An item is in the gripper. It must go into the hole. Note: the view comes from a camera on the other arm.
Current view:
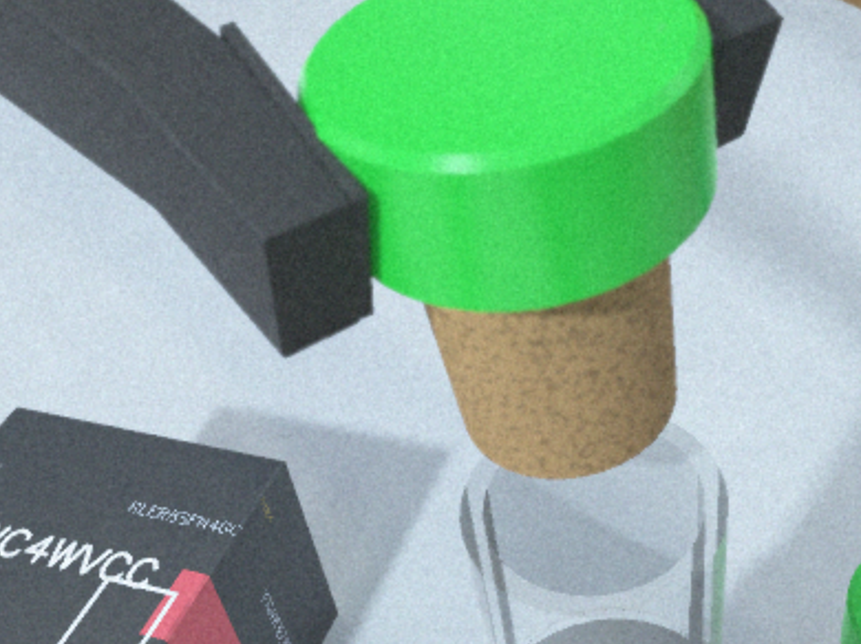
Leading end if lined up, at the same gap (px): [587, 424]
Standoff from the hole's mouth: 13 mm
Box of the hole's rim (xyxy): [483, 420, 705, 596]
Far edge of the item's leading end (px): [563, 322]
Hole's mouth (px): [594, 502]

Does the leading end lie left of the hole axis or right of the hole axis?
Left
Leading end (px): [569, 395]

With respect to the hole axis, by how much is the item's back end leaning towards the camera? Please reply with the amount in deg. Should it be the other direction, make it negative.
1
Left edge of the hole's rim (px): [482, 512]
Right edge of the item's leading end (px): [676, 380]
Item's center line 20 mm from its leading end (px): [542, 256]

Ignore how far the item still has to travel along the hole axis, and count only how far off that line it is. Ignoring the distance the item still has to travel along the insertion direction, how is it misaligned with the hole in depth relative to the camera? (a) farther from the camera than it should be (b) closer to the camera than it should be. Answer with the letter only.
a

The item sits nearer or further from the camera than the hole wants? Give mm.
Further, 5 mm.
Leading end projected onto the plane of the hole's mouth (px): [576, 472]
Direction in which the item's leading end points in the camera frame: [0.10, 0.73, 0.68]
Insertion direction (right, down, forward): [0.03, 0.75, 0.67]
